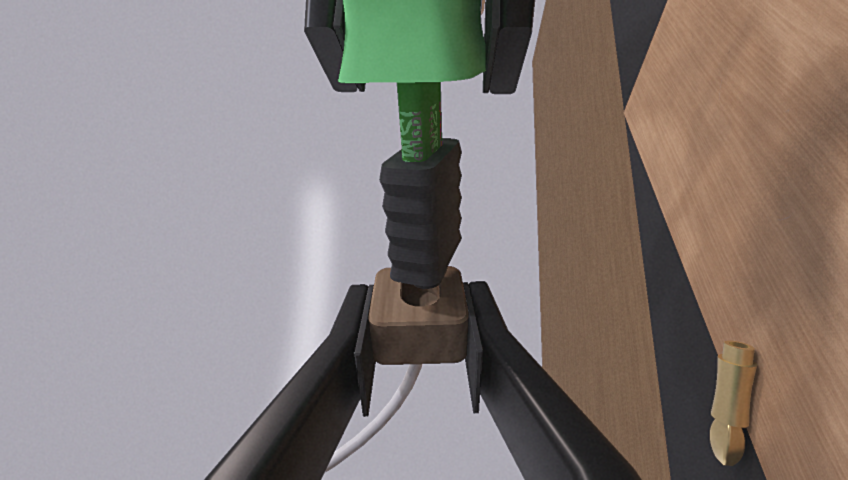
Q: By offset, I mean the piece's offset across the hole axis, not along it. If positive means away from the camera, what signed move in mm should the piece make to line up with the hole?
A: -1.9 mm
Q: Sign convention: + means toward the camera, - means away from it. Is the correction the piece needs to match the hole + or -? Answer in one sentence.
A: The correction is +.
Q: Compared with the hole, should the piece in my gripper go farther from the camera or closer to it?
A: It should go closer to the camera.
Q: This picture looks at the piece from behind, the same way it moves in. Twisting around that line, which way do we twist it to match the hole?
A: Counterclockwise.
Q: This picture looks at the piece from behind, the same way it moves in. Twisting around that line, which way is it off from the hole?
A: Clockwise.
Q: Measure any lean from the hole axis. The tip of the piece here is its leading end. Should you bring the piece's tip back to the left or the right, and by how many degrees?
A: The left, 1.6°
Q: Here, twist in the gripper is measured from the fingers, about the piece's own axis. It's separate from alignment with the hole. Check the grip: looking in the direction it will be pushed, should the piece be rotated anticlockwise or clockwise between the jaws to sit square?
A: It should be rotated anticlockwise between the jaws.
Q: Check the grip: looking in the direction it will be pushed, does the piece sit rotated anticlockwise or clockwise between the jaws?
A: It sits rotated clockwise between the jaws.
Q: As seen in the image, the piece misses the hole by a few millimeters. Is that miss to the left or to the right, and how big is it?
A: To the right, 3.0 mm
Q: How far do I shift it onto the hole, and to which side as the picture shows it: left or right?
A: 3.0 mm to the left
